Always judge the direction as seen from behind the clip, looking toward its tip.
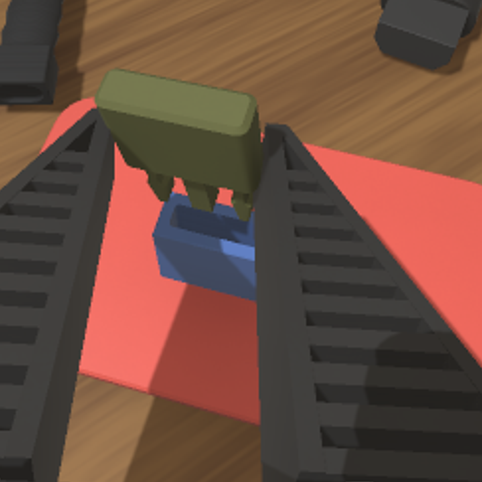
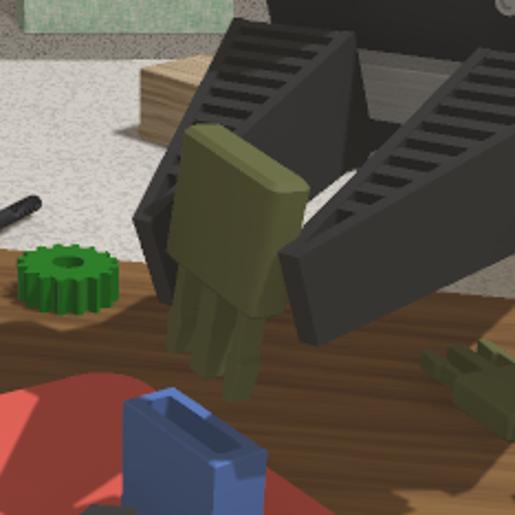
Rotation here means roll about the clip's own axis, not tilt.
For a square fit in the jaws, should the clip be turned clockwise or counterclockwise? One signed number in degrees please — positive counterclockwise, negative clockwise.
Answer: 14
